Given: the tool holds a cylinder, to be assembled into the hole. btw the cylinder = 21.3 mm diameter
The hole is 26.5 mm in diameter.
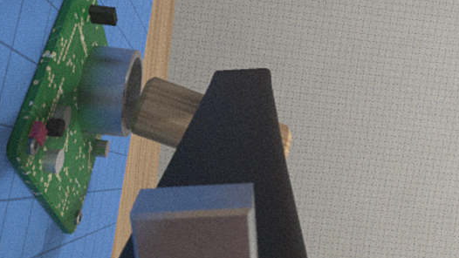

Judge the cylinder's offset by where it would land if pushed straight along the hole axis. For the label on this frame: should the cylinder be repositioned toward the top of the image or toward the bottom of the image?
Top

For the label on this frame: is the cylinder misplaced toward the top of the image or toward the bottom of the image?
Bottom

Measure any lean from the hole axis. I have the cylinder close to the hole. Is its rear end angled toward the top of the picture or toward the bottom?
Bottom

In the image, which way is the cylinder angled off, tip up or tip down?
Tip up

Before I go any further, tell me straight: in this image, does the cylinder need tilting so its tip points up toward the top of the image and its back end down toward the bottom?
No

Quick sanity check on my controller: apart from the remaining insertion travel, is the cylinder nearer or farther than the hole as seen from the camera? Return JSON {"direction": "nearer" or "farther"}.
{"direction": "nearer"}

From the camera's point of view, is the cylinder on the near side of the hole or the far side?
The near side.

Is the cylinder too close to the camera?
Yes.

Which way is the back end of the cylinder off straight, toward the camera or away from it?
Away from the camera, by 7°.

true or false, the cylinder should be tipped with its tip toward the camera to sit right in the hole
false

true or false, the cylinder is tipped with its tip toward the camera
true
